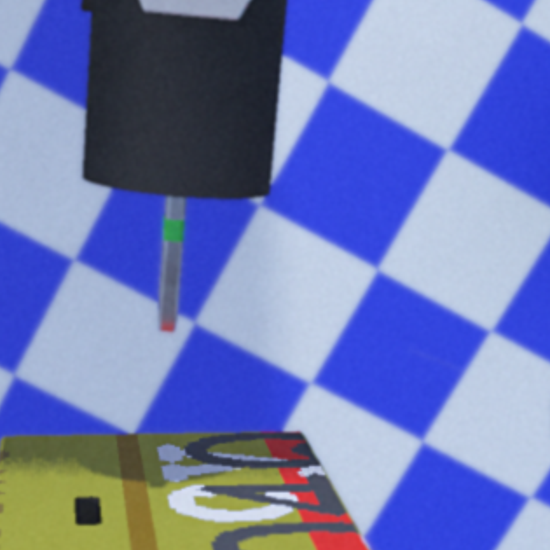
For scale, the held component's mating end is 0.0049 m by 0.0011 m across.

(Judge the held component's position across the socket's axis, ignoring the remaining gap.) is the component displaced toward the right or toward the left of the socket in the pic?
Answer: toward the right
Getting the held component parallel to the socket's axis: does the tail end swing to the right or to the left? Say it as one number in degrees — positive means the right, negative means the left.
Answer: -4
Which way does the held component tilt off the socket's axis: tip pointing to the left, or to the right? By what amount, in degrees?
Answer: Left, 4 degrees
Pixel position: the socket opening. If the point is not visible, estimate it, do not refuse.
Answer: (87, 510)
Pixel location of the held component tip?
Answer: (166, 324)
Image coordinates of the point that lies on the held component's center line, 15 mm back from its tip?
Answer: (187, 33)
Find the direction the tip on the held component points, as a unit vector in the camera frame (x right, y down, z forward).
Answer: [-0.09, 0.95, 0.30]
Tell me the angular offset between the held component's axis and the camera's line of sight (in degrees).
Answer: 78 degrees
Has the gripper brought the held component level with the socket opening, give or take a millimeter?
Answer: No
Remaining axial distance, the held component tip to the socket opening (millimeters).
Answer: 10 mm
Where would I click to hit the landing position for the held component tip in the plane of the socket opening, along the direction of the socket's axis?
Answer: (166, 507)
